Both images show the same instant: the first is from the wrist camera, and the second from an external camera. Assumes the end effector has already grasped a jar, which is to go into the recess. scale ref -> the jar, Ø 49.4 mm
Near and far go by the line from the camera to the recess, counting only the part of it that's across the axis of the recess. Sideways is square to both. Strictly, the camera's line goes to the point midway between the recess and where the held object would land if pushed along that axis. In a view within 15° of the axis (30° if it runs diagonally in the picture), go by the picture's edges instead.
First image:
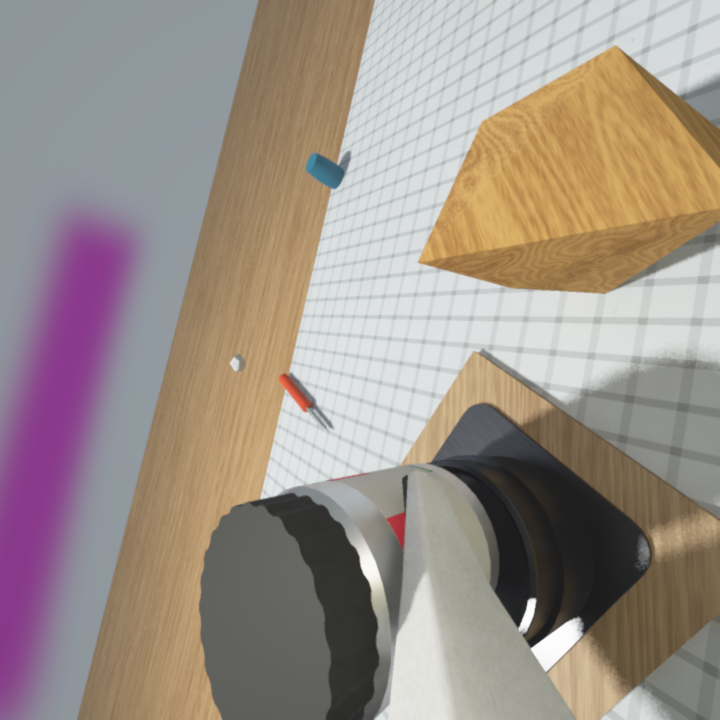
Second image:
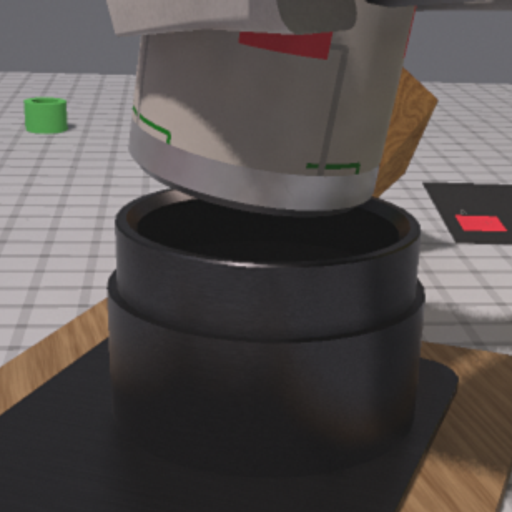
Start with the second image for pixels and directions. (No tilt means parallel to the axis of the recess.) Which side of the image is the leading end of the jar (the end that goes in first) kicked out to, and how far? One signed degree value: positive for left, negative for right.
9°
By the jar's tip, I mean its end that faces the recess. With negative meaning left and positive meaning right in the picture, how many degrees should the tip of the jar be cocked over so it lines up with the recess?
9°
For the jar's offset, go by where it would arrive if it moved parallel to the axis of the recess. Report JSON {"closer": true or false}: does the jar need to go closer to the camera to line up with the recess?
{"closer": true}
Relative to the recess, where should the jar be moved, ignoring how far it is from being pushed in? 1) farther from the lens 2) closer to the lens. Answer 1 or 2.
2
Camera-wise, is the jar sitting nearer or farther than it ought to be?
farther
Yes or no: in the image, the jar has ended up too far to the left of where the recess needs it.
Yes
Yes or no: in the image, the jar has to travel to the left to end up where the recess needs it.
No
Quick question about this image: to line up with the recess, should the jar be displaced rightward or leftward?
It should be displaced rightward.
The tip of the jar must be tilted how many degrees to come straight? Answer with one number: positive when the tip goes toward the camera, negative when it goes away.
+3°
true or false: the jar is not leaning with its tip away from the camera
false
